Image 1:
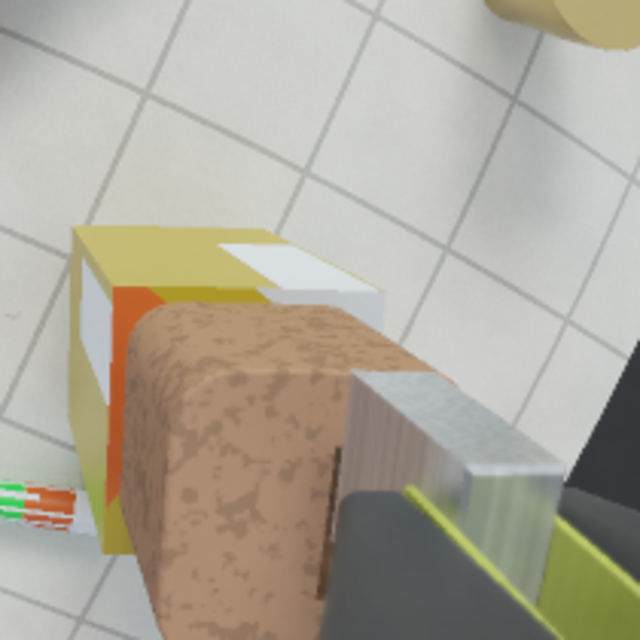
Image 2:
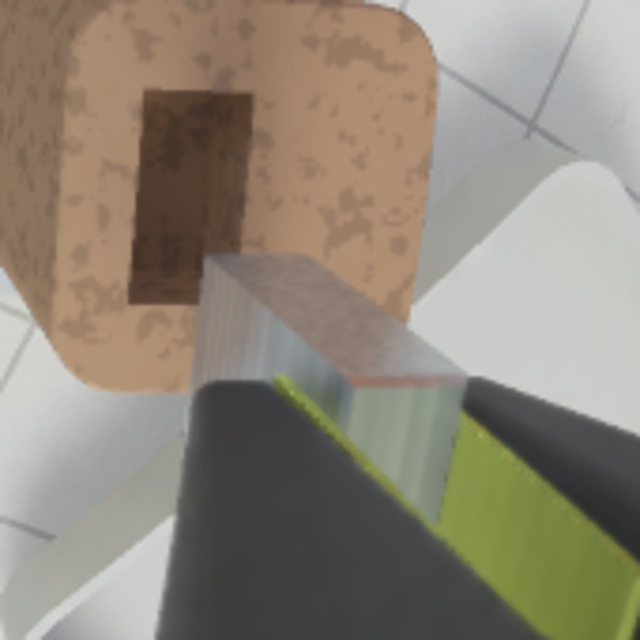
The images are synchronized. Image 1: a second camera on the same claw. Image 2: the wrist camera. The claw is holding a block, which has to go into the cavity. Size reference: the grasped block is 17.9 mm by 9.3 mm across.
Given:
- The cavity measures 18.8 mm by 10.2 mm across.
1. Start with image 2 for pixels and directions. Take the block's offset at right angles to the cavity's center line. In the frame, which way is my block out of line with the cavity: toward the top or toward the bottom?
bottom

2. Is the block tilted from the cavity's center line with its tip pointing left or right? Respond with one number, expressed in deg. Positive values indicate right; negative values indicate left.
0.0

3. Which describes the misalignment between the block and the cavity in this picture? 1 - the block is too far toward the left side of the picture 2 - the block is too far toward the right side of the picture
2

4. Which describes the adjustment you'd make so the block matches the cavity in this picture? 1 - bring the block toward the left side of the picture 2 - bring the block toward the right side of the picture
1
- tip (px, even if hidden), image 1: (381,455)
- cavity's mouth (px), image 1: (367,524)
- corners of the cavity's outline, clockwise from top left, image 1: (335,446), (419,445), (395,596), (315,600)
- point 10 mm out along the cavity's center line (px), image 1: (398,562)
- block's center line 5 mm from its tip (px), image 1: (398,472)
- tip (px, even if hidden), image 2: (242,356)
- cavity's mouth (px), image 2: (191,199)
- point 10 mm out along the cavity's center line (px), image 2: (232,230)
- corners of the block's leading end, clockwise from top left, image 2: (208,258), (299,259), (272,448), (185,450)
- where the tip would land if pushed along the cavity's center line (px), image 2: (210,324)
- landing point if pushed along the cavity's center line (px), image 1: (355,429)

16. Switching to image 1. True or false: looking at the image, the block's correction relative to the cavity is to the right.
True
